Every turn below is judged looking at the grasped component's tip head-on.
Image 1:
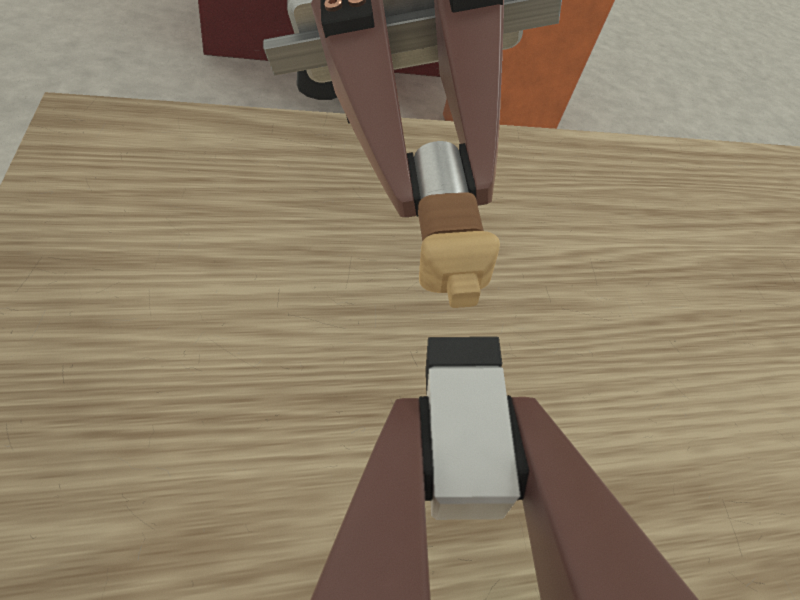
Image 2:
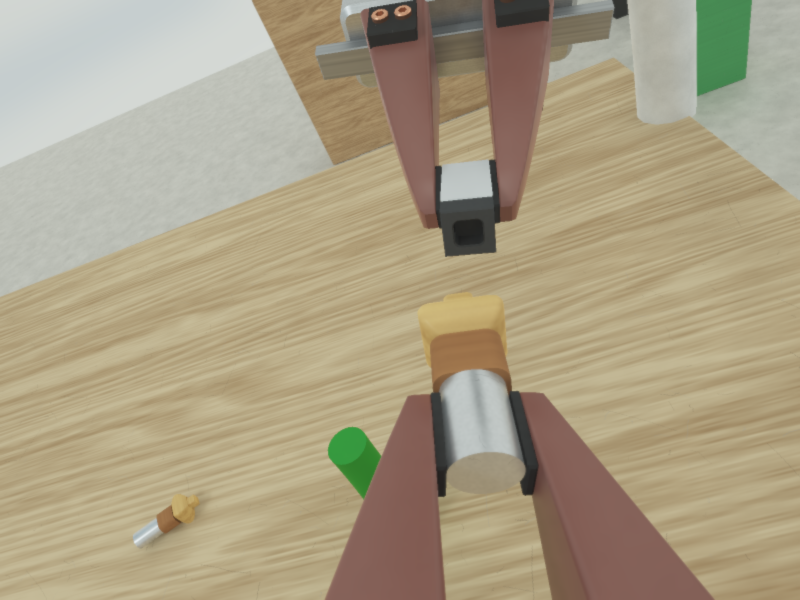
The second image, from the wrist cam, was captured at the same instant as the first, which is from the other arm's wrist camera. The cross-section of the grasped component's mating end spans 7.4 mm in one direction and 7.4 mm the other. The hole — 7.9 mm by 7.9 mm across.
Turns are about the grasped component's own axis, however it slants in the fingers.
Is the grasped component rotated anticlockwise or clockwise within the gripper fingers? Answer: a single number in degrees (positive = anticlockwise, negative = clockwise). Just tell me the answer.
-8

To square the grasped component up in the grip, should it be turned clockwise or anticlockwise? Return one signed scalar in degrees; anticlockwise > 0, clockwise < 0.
8
